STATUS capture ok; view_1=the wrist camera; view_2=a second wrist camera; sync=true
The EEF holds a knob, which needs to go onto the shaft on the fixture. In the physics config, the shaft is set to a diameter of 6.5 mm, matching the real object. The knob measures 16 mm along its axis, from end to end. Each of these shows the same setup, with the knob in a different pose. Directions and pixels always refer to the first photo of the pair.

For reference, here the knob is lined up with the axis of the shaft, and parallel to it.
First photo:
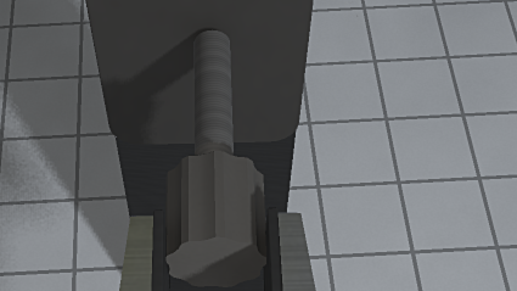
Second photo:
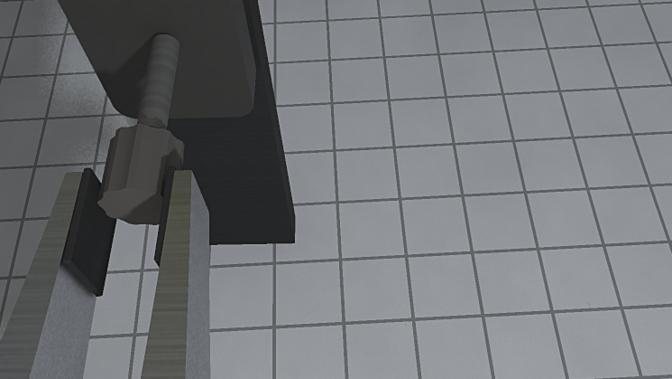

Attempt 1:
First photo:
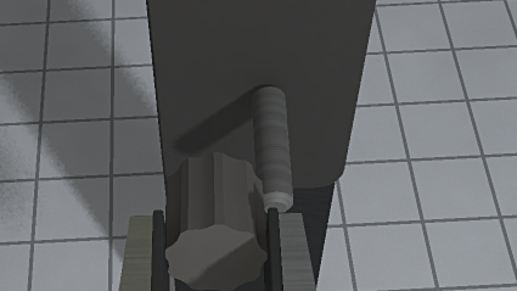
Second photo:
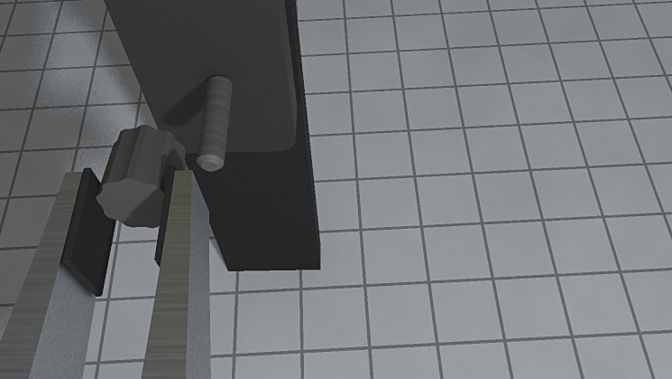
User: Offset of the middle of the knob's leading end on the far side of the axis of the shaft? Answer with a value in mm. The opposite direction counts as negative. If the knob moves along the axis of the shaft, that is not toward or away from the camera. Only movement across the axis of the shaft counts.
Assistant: -11
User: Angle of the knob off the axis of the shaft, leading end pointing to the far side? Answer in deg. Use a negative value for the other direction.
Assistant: 9
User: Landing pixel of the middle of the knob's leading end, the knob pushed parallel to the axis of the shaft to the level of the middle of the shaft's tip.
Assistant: [214, 173]

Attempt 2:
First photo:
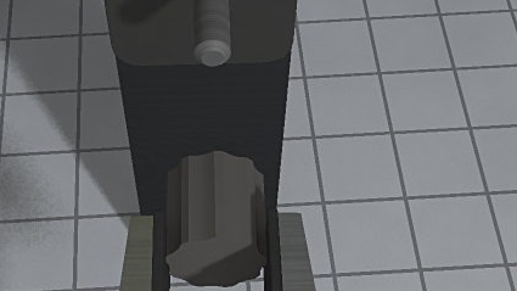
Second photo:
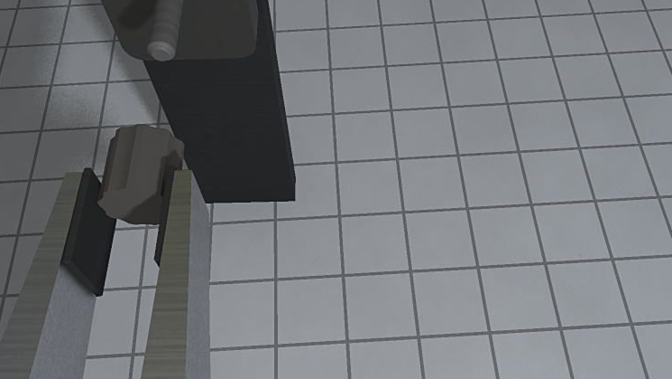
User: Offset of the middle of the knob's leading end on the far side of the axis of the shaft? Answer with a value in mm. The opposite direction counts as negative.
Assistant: 2
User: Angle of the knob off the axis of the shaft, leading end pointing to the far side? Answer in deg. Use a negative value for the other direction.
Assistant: 0
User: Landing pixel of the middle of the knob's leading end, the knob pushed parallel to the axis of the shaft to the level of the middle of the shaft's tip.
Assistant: [211, 68]

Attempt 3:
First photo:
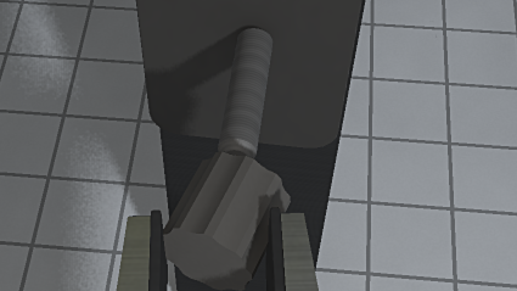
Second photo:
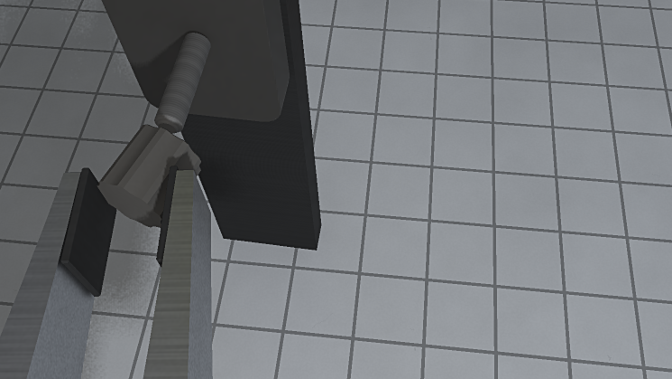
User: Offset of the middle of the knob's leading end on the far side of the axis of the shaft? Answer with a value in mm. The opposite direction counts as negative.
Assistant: 0
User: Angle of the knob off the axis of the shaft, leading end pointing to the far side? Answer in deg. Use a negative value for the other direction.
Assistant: -1
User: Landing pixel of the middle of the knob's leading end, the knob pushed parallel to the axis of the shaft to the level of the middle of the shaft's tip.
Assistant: [249, 160]

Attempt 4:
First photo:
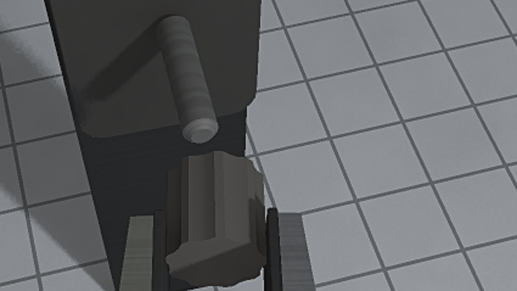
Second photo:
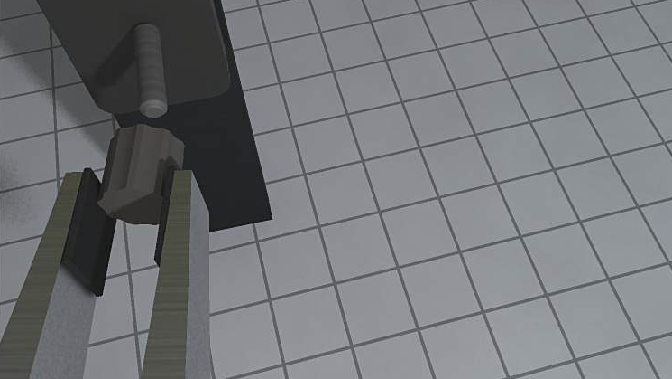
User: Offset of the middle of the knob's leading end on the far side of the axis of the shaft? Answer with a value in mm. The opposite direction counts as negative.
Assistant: -5
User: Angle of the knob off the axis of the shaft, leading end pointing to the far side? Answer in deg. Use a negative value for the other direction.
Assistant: 3
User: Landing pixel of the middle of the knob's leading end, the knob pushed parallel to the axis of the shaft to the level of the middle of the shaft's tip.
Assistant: [197, 117]

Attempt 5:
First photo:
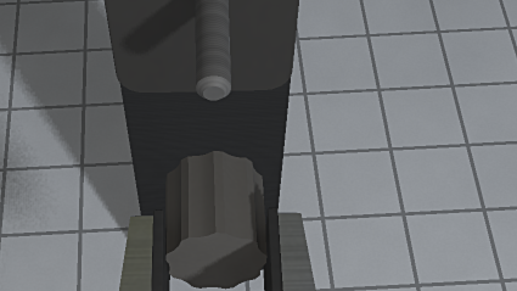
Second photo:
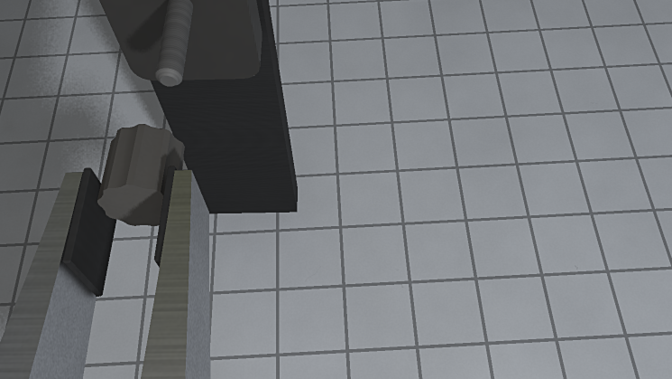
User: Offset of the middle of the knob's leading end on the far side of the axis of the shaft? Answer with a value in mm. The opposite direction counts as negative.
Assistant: -5
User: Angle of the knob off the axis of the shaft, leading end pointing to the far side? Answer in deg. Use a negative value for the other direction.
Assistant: 4
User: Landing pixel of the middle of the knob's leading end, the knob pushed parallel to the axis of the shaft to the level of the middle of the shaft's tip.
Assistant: [212, 76]
